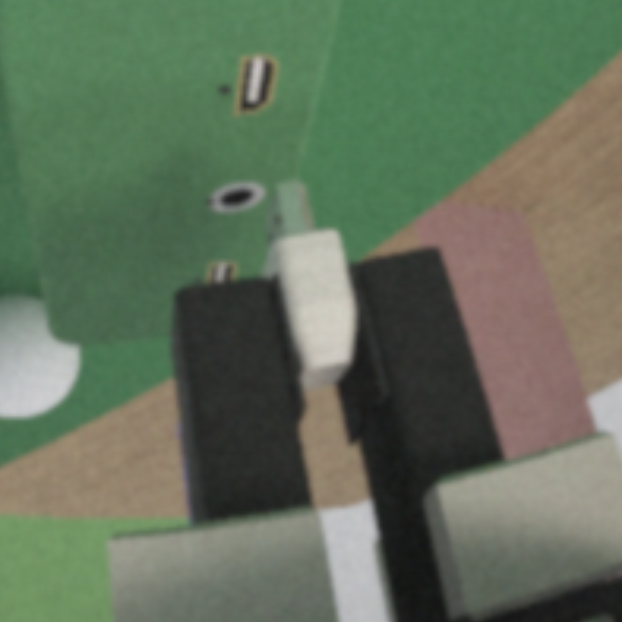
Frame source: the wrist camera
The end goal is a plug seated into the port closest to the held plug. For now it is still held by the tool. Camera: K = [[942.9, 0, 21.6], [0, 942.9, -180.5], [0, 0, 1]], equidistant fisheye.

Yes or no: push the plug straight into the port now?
No. Tilt the plug's tail end 3 deg towards the camera, pivoting on its tip. Then slide it straight in.
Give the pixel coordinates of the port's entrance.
(256, 84)
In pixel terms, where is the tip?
(284, 201)
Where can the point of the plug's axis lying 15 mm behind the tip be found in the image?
(303, 295)
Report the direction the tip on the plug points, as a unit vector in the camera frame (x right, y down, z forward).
[-0.04, -0.65, 0.76]
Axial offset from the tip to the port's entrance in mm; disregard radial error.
21.6 mm
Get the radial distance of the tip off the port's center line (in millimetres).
0.0
